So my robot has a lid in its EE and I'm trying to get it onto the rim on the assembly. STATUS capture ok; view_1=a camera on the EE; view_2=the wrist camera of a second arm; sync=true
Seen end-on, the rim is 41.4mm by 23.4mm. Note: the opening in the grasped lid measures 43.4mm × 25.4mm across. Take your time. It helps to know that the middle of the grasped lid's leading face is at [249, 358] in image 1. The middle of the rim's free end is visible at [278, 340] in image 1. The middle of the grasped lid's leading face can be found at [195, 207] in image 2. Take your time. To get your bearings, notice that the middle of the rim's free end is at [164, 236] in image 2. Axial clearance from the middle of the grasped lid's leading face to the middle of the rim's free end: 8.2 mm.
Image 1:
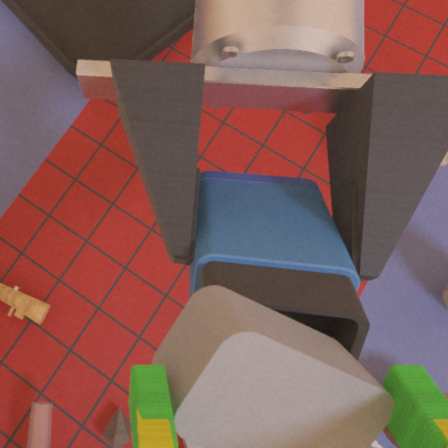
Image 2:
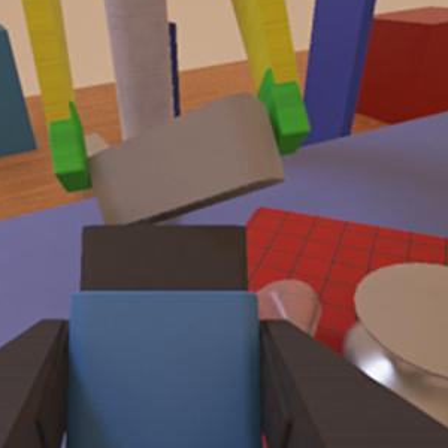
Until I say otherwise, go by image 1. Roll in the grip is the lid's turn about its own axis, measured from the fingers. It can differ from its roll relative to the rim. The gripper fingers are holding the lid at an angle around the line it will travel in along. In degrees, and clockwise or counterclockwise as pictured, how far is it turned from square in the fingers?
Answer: 28 degrees, clockwise
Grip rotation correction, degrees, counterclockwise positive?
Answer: +28°
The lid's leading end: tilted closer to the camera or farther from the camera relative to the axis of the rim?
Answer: farther
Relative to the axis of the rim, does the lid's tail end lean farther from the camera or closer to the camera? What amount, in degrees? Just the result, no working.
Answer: closer, 7°
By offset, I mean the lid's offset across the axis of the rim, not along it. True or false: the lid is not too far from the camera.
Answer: True
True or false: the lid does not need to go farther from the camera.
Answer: False
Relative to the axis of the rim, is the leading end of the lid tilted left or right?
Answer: left
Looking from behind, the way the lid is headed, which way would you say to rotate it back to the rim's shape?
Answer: Counterclockwise.
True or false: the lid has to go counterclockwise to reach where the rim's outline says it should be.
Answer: True.
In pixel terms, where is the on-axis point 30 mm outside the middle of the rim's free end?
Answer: [299, 442]
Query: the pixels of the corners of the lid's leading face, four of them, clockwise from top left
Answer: [202, 276], [351, 346], [289, 431], [142, 371]
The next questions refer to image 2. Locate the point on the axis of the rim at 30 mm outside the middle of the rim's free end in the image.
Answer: [164, 133]
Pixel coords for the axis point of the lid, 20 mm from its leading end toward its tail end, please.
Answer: [175, 136]
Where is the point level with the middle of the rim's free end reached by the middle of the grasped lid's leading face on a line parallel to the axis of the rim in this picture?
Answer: [195, 236]
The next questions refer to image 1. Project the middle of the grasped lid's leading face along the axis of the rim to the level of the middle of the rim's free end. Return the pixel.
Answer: [245, 335]
